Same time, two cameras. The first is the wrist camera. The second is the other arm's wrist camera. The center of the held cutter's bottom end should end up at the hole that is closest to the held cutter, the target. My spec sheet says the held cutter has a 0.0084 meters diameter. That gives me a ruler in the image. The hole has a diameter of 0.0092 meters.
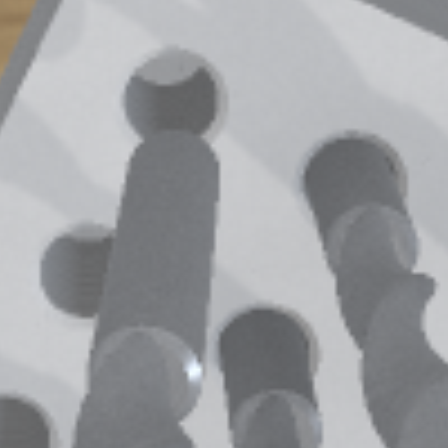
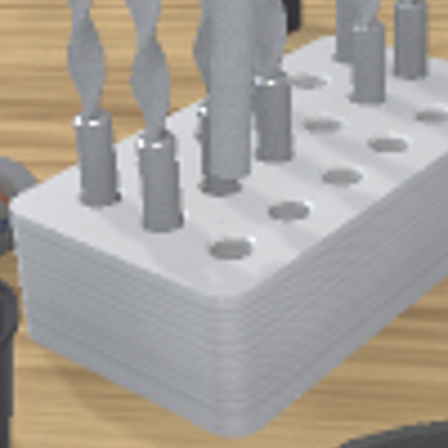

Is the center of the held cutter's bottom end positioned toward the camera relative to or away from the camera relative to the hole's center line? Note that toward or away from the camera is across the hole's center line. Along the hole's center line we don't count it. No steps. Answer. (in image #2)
Away
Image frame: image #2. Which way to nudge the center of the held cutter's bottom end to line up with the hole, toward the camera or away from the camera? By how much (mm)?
2.0 mm toward
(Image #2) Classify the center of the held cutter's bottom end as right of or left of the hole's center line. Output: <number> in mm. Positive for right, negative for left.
+0.7
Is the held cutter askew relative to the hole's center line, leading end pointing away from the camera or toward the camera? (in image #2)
Toward
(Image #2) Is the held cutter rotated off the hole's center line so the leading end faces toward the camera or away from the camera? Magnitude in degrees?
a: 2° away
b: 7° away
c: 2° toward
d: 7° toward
c
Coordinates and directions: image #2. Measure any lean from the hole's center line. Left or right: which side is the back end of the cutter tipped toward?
Right
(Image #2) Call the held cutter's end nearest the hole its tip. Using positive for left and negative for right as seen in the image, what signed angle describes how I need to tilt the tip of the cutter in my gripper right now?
-5°
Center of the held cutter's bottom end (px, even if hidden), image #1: (174, 170)
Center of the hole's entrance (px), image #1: (170, 103)
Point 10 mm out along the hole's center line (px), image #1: (173, 131)
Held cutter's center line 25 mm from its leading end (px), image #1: (158, 276)
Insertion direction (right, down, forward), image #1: [0.00, -0.21, 0.98]
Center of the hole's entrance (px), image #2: (231, 246)
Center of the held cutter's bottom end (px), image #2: (229, 174)
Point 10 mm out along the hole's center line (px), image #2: (228, 203)
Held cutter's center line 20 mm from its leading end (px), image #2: (232, 82)
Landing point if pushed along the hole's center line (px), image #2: (234, 240)
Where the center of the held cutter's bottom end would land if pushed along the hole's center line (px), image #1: (170, 124)
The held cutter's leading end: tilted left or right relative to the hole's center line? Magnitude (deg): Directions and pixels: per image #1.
5° right
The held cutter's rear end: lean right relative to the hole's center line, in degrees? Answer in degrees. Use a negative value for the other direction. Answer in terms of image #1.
-5
